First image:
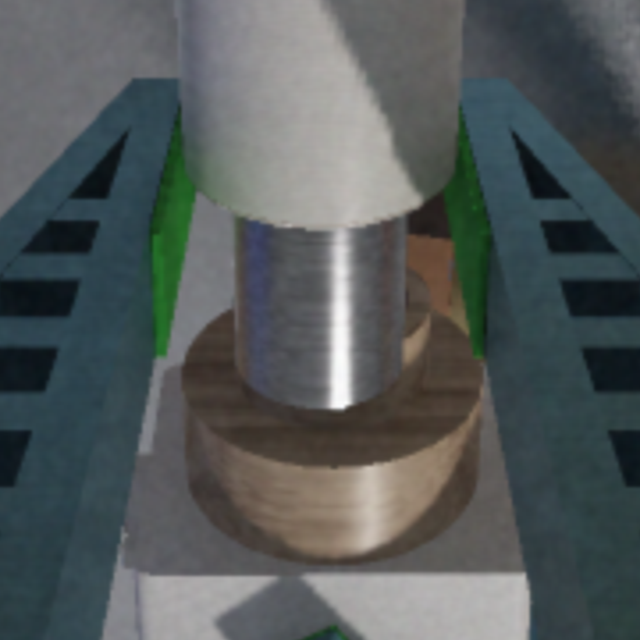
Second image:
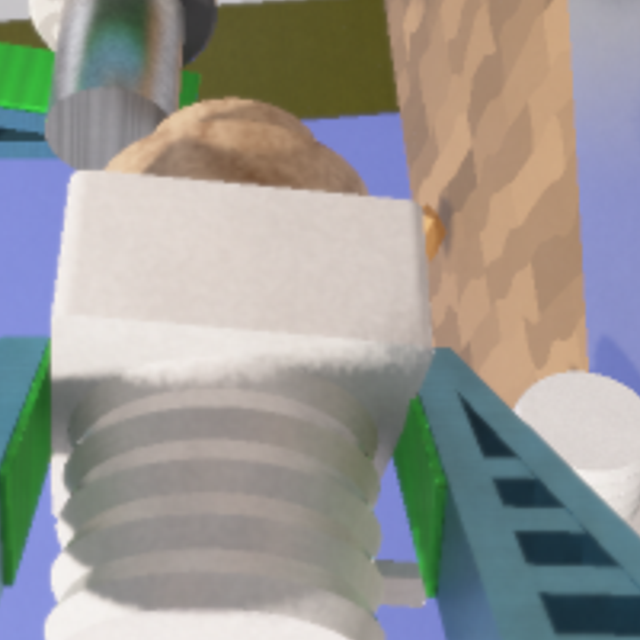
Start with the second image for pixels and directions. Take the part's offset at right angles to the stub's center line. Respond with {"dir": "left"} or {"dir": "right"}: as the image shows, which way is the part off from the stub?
{"dir": "right"}
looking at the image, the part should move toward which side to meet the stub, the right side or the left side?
the left side
